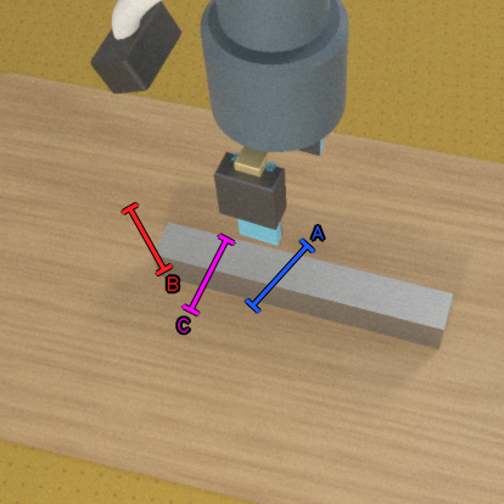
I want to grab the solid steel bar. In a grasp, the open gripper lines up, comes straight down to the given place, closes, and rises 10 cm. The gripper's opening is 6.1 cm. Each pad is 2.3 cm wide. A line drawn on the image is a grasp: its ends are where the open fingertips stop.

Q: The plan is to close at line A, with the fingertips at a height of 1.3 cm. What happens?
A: It swings in the fingers, since they grip too far from its center of mass.
